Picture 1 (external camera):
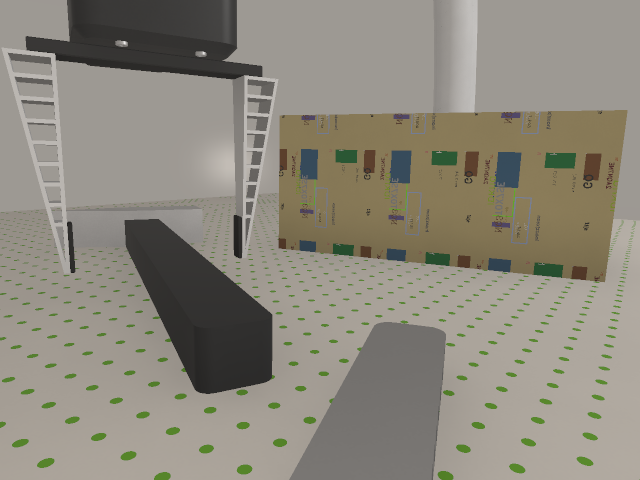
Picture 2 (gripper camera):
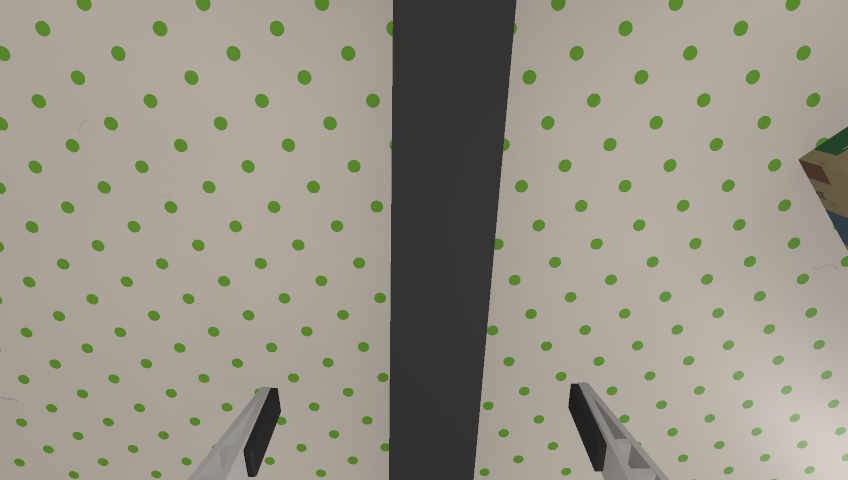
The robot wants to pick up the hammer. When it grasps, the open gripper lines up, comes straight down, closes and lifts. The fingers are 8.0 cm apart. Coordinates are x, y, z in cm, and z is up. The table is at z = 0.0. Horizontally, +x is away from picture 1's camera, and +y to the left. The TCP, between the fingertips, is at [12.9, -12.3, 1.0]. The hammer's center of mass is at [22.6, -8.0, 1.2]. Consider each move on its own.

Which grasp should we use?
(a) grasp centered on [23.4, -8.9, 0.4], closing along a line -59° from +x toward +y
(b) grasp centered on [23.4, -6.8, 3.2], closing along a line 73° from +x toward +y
(a)

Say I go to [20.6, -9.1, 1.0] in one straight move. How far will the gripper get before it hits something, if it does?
All the way

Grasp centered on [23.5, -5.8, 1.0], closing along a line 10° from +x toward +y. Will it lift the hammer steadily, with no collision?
Yes.
